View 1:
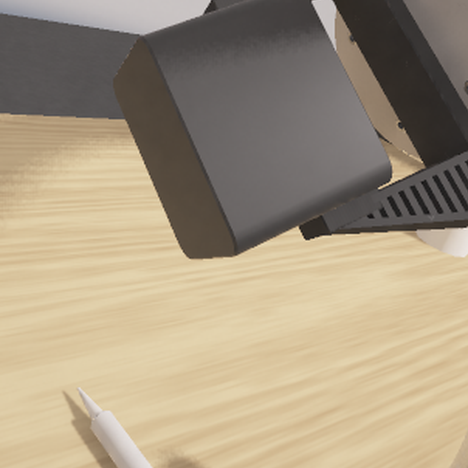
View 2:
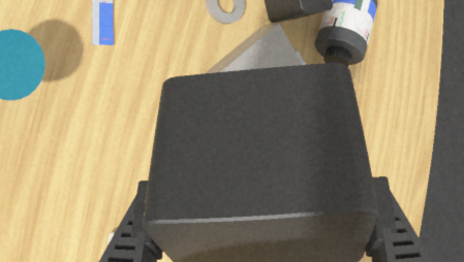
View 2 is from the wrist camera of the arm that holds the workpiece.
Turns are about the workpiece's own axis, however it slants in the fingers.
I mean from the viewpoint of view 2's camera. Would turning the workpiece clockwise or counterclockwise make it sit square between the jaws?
clockwise
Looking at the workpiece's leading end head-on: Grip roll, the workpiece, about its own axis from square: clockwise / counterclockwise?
clockwise
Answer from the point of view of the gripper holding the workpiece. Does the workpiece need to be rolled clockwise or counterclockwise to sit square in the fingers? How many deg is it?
4.9° clockwise
